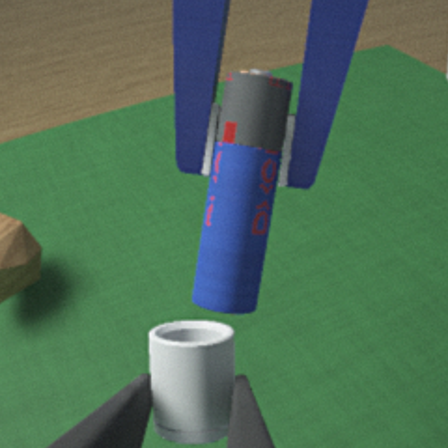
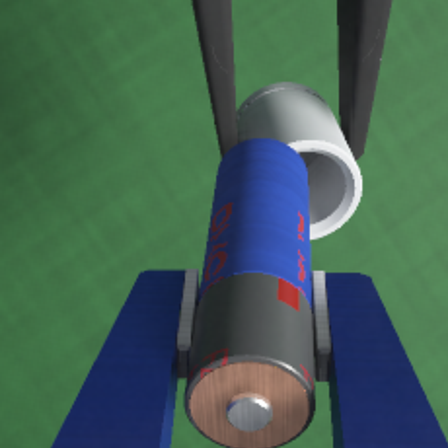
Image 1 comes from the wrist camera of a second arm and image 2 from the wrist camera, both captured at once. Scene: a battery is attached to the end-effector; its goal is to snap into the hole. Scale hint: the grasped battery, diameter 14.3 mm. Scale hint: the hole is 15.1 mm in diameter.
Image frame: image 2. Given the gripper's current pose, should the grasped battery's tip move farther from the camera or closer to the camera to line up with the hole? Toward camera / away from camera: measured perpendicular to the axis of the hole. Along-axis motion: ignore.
Farther

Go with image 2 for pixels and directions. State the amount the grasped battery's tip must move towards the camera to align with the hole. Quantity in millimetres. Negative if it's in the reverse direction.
-11

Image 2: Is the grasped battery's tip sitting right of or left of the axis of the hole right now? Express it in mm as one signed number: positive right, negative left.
-6

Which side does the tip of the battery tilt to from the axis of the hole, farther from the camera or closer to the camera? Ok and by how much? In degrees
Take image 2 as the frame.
Farther, 2.6°

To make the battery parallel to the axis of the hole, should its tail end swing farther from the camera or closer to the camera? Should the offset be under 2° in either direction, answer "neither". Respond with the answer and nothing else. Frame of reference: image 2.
Farther

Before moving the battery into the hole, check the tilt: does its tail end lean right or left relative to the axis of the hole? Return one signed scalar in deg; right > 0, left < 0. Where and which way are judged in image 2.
-9.0

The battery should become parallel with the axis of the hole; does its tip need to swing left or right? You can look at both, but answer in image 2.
Left
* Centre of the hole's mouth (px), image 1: x=191, y=331
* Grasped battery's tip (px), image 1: x=224, y=305
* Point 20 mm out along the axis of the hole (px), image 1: x=189, y=248
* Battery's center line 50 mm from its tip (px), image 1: x=260, y=77
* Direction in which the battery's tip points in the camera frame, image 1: [-0.16, 0.98, 0.15]
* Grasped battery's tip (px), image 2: x=262, y=177
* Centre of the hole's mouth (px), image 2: x=304, y=193
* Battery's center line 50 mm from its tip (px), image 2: x=249, y=407
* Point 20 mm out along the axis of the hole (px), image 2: x=327, y=260
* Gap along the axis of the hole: 9 mm
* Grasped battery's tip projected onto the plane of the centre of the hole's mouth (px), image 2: x=255, y=151
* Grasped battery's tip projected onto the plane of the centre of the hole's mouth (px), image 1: x=224, y=343

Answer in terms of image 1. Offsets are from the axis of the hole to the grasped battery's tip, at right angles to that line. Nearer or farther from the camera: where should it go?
farther

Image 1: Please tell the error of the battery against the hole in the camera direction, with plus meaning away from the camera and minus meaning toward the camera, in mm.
-10 mm
